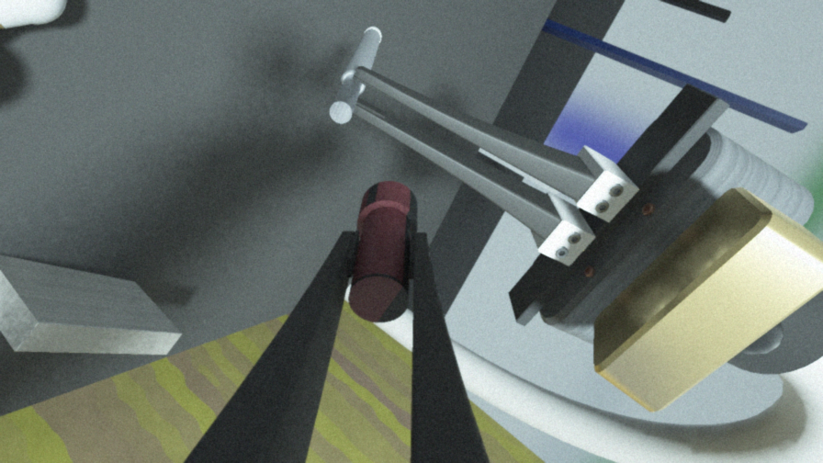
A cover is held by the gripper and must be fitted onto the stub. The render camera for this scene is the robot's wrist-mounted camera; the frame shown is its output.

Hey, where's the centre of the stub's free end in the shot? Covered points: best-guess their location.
(340, 112)

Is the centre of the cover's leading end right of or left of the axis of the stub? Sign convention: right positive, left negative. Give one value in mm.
20.8

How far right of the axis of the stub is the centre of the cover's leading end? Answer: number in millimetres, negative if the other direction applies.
20.8

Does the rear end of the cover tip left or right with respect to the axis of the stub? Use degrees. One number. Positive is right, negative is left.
-1.1

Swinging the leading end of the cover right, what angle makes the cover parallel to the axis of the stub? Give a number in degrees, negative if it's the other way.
-1.1

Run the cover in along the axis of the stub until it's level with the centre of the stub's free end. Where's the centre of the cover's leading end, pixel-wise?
(391, 188)

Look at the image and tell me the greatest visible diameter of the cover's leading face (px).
56 px

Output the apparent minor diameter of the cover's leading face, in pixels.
49 px

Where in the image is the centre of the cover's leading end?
(389, 205)

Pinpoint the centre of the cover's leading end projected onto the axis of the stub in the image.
(335, 125)

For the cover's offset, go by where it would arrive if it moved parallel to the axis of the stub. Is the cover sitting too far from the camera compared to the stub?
Yes

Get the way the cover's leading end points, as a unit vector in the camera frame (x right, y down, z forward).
[0.01, -0.52, 0.85]

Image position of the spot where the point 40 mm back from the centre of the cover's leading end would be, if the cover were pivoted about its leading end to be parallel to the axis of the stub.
(383, 287)
